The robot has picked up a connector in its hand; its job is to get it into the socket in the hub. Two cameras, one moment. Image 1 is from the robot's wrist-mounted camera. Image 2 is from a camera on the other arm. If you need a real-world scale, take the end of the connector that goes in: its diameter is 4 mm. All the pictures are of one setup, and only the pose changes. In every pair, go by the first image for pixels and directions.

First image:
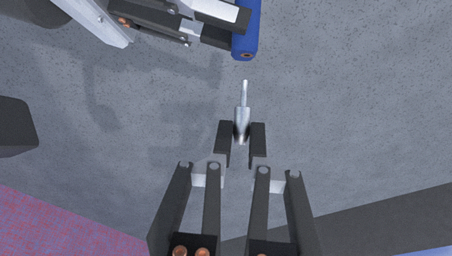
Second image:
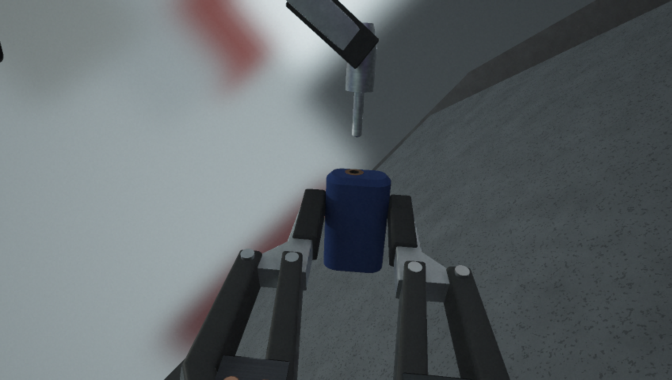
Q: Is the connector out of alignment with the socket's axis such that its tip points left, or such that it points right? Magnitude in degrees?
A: 0 degrees
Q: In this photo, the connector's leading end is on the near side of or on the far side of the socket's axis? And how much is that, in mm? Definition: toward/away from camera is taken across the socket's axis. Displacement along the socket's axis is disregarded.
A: 0.0 mm
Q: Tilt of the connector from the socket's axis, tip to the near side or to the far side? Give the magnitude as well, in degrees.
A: 0 degrees
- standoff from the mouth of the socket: 15.3 mm

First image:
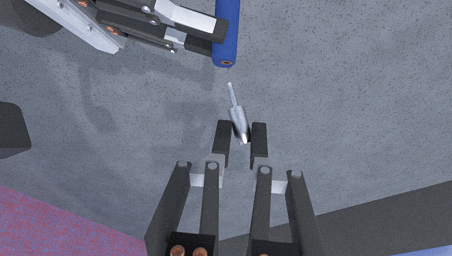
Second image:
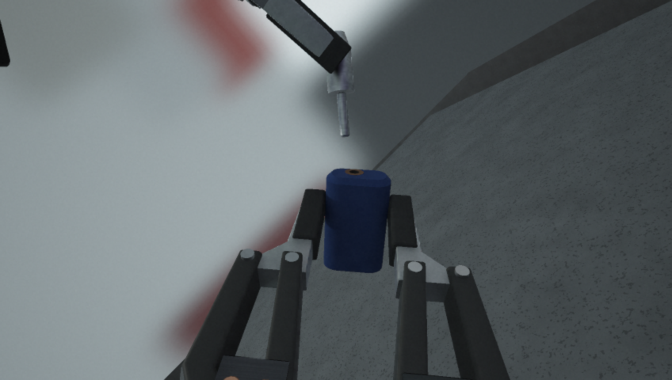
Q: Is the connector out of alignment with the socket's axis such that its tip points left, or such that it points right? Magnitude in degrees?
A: left, 18 degrees
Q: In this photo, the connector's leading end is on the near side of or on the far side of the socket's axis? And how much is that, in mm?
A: near side, 4.7 mm
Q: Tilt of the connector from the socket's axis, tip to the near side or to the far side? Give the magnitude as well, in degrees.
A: far side, 9 degrees
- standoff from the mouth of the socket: 14.2 mm

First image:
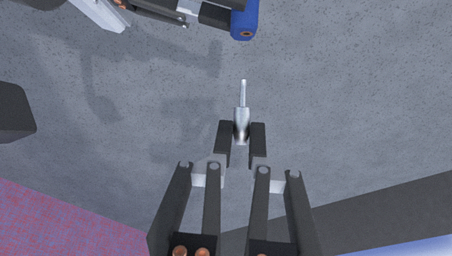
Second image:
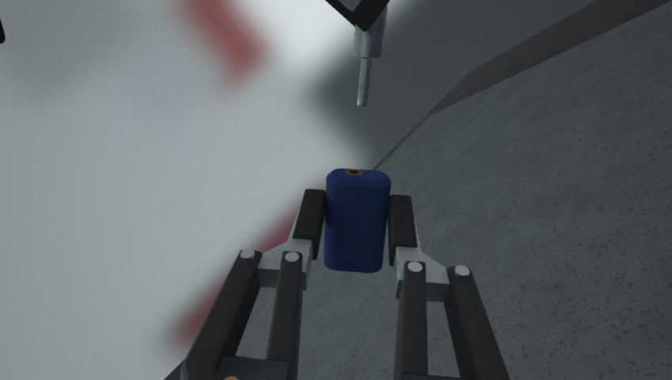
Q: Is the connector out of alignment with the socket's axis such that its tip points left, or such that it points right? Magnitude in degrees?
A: left, 1 degree
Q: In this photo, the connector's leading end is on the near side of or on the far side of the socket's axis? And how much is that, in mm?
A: far side, 1.3 mm
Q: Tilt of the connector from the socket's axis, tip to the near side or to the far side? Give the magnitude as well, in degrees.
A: near side, 2 degrees
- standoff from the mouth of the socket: 27.5 mm

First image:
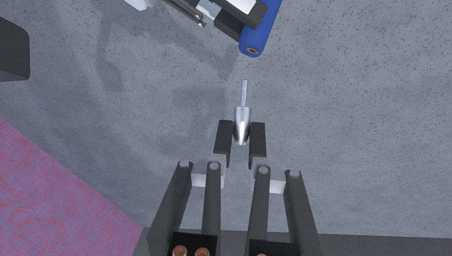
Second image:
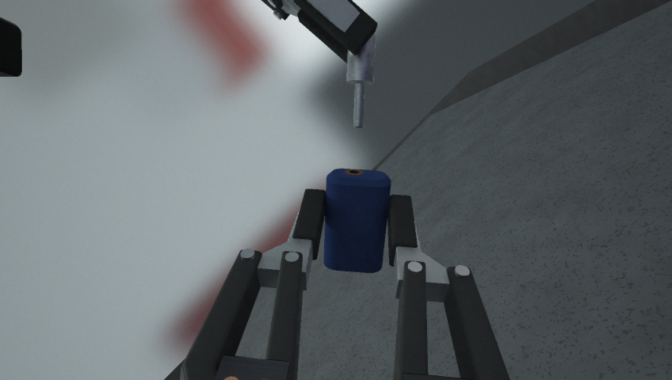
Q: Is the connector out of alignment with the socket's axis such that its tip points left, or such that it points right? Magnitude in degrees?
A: left, 17 degrees
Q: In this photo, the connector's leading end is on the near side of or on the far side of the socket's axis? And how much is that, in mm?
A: far side, 0.4 mm
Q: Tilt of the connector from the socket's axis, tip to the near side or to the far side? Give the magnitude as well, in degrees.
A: far side, 1 degree
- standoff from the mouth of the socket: 18.3 mm

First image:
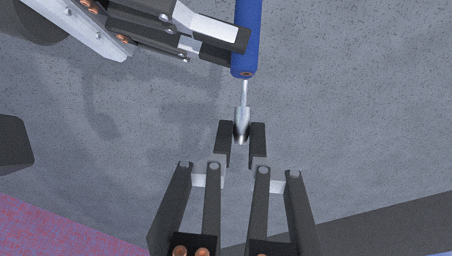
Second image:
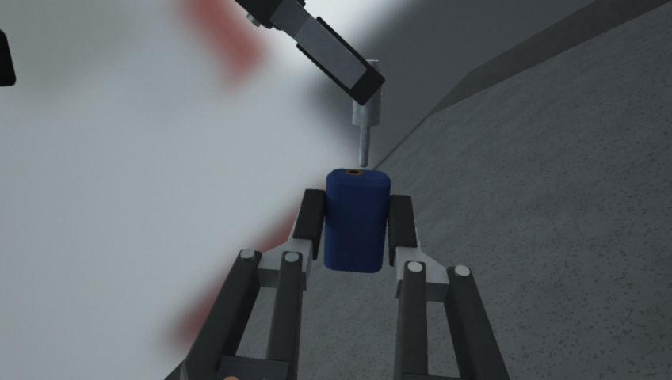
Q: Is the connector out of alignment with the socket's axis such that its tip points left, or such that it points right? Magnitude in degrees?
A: 0 degrees
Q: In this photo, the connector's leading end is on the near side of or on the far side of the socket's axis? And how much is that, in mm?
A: far side, 3.6 mm
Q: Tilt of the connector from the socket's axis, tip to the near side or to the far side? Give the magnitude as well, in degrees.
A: far side, 1 degree
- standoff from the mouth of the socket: 2.8 mm

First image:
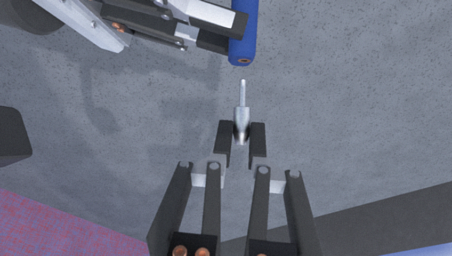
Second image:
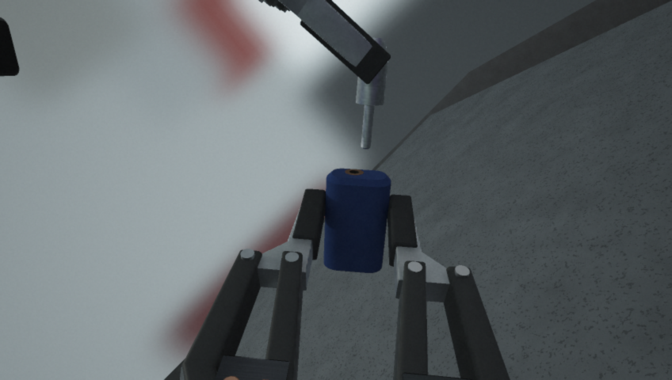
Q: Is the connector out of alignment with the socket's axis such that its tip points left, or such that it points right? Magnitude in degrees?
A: left, 2 degrees
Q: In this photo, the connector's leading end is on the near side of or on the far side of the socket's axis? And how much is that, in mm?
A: far side, 4.0 mm
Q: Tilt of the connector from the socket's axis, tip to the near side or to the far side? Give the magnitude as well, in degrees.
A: near side, 1 degree
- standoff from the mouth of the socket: 10.5 mm
